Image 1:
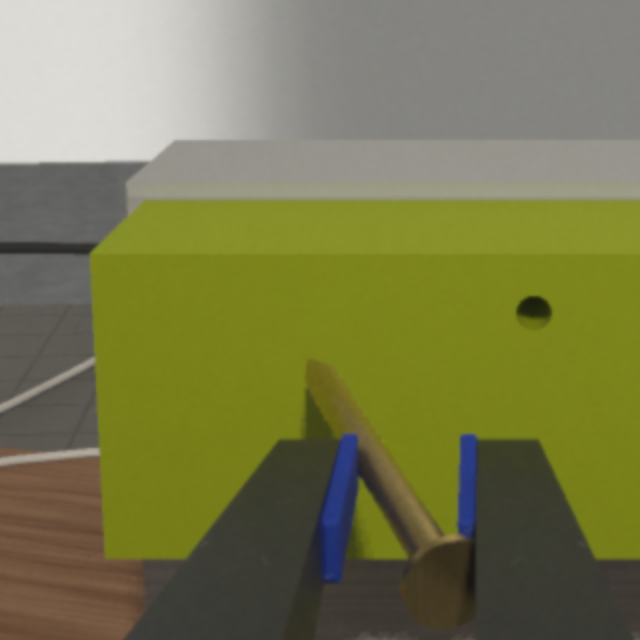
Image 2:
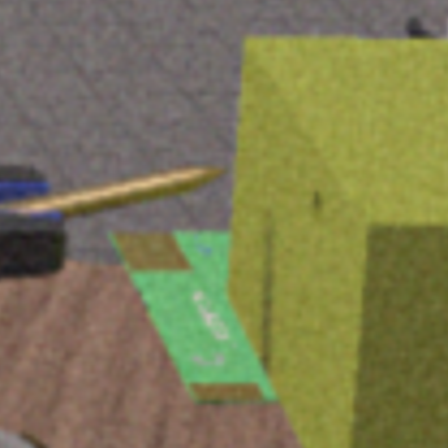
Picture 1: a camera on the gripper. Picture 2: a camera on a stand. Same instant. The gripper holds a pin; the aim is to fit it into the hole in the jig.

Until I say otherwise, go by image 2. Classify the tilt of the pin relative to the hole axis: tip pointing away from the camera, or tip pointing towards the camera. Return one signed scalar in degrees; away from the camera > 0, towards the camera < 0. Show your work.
If it were straight, the pin would be seen about 79° from end-on
It's seen about 62° from end-on
Its tail end leans 79 - 62 = 17° towards the camera, so its tip points away from the camera
Answer: 17

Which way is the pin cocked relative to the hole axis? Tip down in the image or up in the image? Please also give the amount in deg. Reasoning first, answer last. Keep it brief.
Tip at x=226, y=170
20 mm back along its center line: x=102, y=197
If it were straight, that would be at x=87, y=169
The difference has a component of 27.5 px down in the image
At about 7.22 px/mm, that's 27.5 / 7.22 = 3.8 mm
Its tail end leans asin(3.8 / 20) = 11° that way, so its tip points up in the image
Answer: up, 11 degrees

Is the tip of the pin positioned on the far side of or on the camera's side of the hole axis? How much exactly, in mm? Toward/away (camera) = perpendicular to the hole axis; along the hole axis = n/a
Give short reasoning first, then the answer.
Image 2: tip at x=226, y=170, hole at x=316, y=207
Image 1: tip at x=309, y=360, hole at x=533, y=312
Let g be the gap along the axis, d the offset away from image 2's camera, and s the offset downward in image 2
s ≈ -5.0 mm
In image 2 it looks 12.8 mm out along the axis: 0.98 g + 0.22 d = 12.8
In image 1 it looks -28.0 mm across the axis (right is positive): -0.98 d + 0.2 s = -28.0
Solving: g = 6.9 mm, d = 27.6 mm
Answer: far side, 27.6 mm
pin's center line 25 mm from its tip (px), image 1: x=363, y=446
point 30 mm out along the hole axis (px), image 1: x=543, y=390
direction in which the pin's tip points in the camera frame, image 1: [-0.33, -0.27, 0.90]
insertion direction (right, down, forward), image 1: [0.00, -0.19, 0.98]
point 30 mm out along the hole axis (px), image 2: x=96, y=207
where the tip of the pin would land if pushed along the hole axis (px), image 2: x=274, y=170
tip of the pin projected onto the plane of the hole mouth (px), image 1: x=315, y=343
